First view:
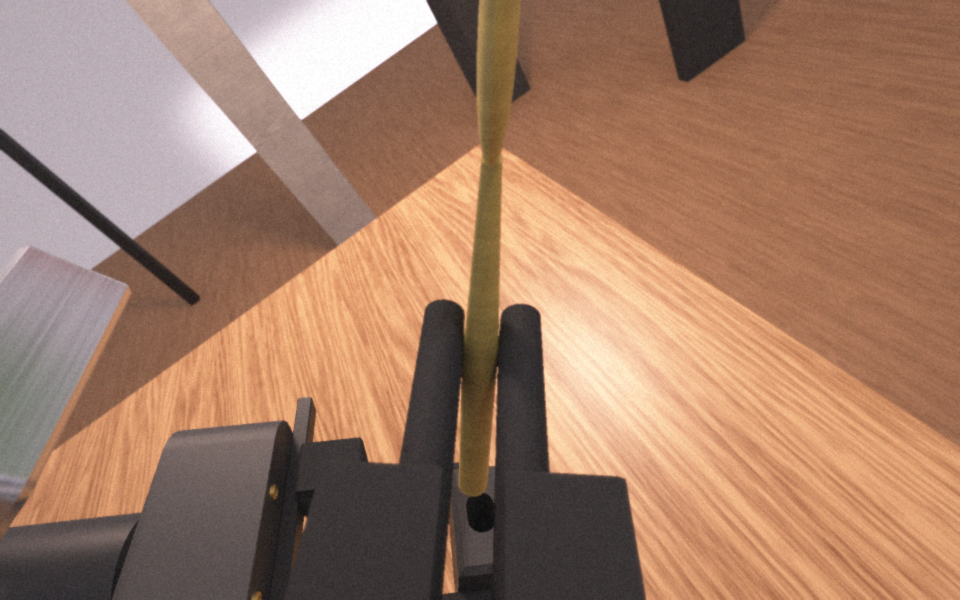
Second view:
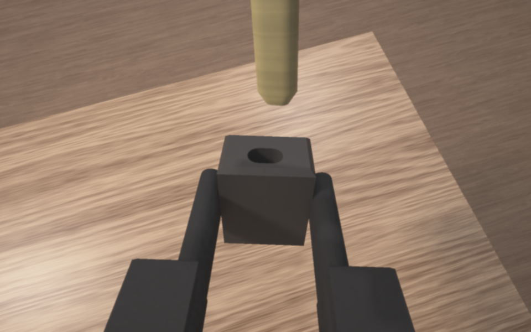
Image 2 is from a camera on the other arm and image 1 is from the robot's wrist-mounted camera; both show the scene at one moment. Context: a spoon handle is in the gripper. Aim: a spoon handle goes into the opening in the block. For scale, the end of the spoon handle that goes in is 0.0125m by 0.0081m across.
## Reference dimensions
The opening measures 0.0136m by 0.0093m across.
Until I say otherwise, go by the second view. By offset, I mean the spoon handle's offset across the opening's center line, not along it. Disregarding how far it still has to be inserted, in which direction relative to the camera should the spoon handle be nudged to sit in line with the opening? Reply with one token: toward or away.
away
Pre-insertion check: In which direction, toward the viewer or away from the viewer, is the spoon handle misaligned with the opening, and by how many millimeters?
Toward the viewer, 3.6 mm
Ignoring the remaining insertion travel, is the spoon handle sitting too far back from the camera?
No.
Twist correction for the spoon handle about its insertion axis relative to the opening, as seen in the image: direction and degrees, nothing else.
counterclockwise 12°
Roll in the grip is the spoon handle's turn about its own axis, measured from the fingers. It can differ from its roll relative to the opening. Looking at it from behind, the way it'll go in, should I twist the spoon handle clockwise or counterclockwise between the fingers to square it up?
counterclockwise
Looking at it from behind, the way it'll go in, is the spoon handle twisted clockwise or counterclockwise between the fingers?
clockwise
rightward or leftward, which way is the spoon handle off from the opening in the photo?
rightward
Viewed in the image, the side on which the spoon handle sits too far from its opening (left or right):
Right
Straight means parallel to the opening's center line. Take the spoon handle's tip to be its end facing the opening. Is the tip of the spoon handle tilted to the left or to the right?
The tip is tilted to the right.
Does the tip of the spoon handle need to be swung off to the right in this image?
No.
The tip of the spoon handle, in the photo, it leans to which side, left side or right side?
right
